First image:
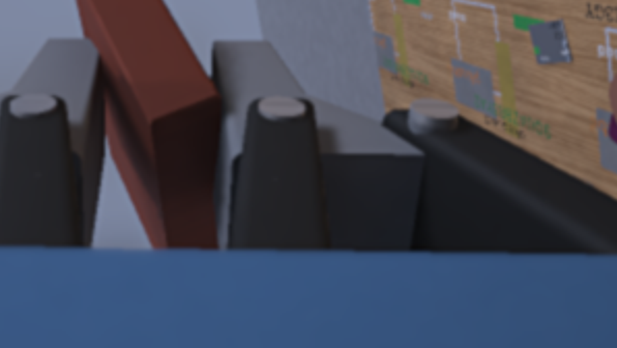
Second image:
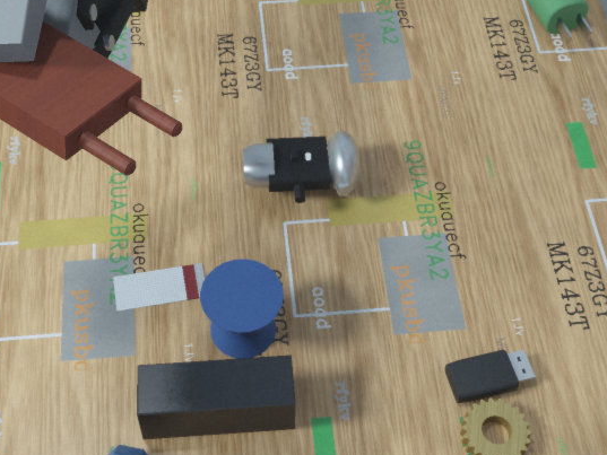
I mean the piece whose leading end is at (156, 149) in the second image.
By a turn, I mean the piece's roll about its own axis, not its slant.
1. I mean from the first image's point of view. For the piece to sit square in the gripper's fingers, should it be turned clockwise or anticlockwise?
clockwise
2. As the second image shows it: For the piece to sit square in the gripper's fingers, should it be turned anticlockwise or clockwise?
anticlockwise
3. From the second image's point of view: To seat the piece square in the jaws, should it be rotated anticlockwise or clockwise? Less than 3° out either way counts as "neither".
anticlockwise
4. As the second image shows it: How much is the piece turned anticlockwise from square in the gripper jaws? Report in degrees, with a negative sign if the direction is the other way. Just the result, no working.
-24
